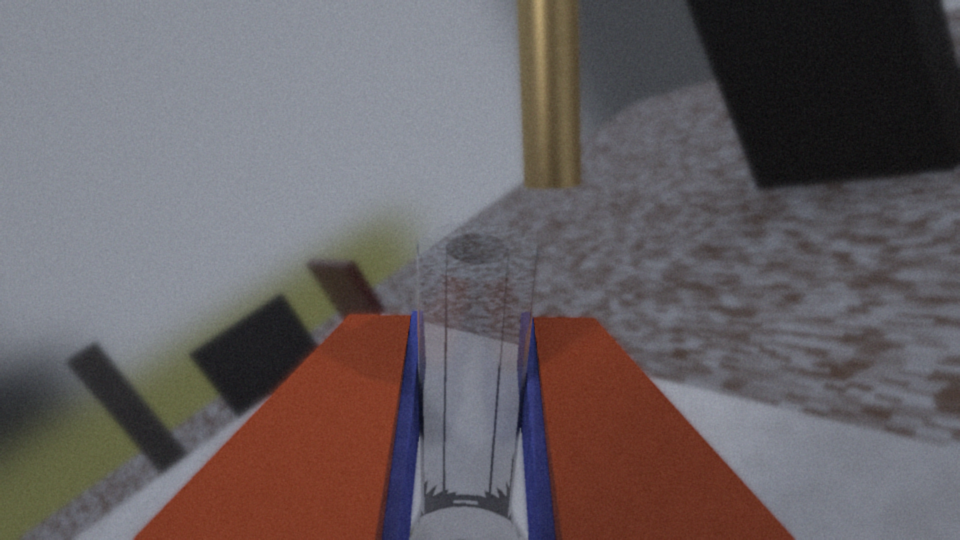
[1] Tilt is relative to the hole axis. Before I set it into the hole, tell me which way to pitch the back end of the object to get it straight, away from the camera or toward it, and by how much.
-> Toward the camera by 17°

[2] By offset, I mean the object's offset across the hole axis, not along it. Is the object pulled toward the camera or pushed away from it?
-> pulled

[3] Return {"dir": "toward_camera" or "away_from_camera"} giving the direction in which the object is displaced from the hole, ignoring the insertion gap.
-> {"dir": "toward_camera"}

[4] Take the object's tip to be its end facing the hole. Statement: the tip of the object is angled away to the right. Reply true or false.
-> true

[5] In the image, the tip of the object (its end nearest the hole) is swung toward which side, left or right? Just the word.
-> right

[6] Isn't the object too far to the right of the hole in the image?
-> Yes
